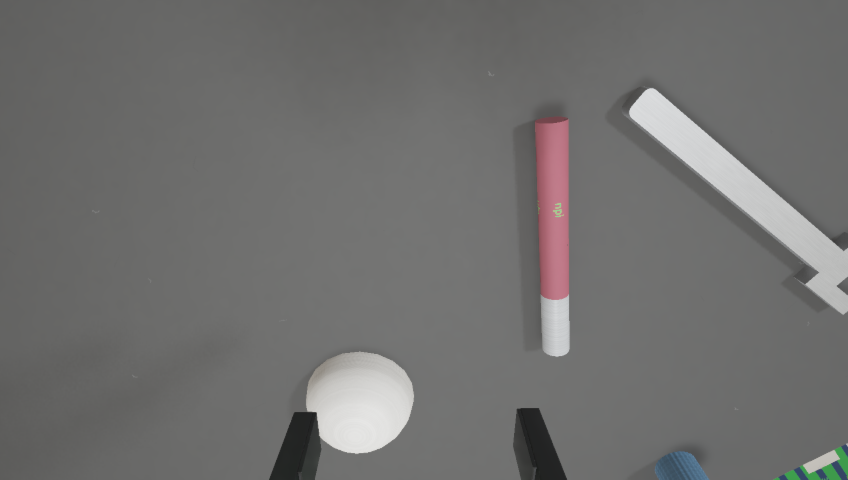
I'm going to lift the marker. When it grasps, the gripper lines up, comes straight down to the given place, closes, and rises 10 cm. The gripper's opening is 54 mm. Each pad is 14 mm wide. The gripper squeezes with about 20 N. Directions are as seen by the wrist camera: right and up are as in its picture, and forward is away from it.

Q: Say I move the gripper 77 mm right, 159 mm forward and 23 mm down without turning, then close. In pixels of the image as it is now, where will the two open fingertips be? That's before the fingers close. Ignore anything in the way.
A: (502, 361) and (588, 360)

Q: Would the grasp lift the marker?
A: No
